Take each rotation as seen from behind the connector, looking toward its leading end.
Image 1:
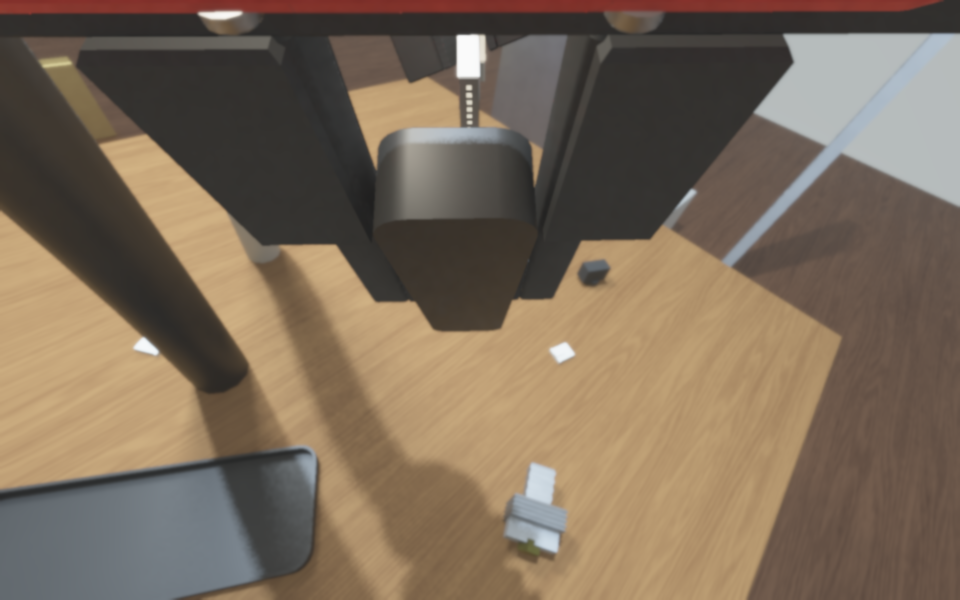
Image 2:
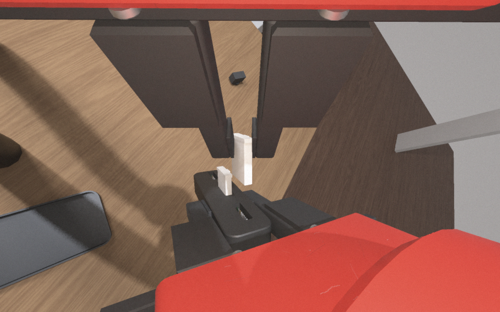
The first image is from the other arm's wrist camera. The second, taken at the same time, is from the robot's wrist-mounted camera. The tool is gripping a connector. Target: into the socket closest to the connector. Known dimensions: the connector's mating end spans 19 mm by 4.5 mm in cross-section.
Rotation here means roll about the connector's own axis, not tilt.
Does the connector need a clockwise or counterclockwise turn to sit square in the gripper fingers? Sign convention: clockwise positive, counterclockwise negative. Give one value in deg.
25

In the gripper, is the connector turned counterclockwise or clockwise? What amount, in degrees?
counterclockwise, 25 degrees

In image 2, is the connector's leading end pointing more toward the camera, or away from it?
away
